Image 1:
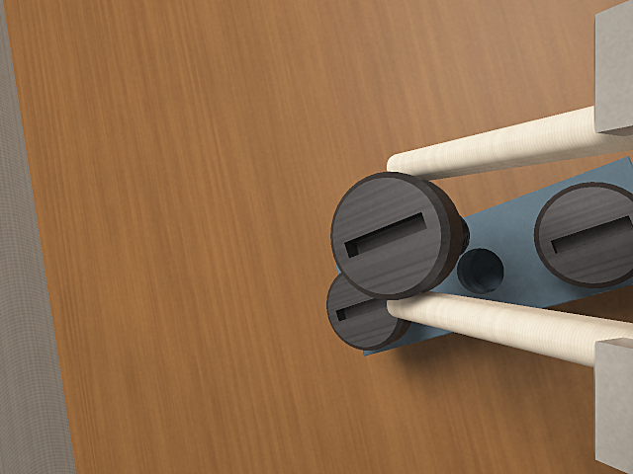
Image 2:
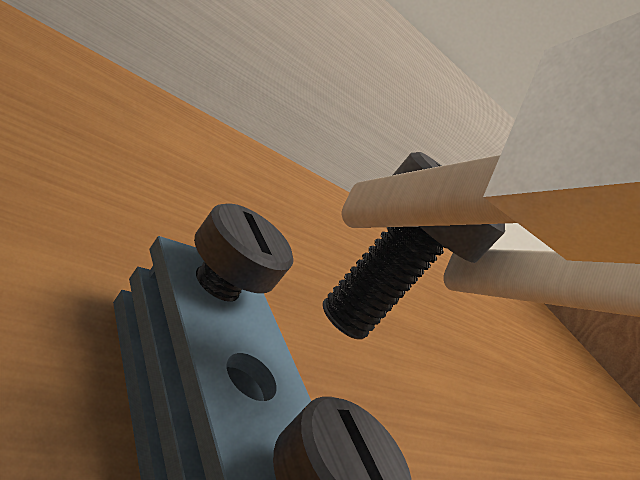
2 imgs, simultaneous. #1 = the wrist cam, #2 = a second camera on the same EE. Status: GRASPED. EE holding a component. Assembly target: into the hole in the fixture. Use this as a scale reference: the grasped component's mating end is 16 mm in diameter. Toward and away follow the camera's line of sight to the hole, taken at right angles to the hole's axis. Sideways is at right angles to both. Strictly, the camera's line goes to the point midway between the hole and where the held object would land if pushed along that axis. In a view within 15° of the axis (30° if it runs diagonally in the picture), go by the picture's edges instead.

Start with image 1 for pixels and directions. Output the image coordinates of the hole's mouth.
(479, 271)
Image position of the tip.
(445, 235)
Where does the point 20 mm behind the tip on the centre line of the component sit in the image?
(424, 235)
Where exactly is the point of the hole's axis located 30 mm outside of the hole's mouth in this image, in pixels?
(457, 277)
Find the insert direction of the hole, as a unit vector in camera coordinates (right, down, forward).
[0.50, 0.00, 0.87]
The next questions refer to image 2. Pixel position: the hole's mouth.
(252, 376)
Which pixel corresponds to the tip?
(343, 319)
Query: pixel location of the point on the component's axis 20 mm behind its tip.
(389, 267)
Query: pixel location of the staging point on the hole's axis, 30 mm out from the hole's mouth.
(316, 301)
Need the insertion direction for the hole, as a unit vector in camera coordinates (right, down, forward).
[-0.60, 0.73, 0.33]
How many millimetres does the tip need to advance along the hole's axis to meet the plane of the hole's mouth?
26.6 mm
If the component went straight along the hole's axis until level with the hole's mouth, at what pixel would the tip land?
(288, 380)
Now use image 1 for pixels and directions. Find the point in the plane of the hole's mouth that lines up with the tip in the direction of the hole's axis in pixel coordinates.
(466, 235)
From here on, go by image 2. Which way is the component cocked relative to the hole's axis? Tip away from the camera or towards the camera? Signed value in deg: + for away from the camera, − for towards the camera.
-1
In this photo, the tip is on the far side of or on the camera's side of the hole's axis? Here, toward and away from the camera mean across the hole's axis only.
far side
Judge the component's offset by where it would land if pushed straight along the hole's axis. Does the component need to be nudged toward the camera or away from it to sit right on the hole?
Toward it
